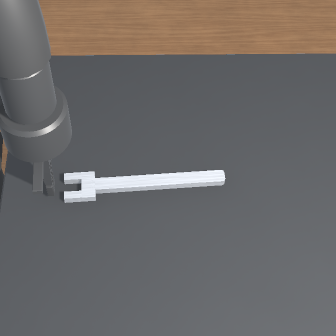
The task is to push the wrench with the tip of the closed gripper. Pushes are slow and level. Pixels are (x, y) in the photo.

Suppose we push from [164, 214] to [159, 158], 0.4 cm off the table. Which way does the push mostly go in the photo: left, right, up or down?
up

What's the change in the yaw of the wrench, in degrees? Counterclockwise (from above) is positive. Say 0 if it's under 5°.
30
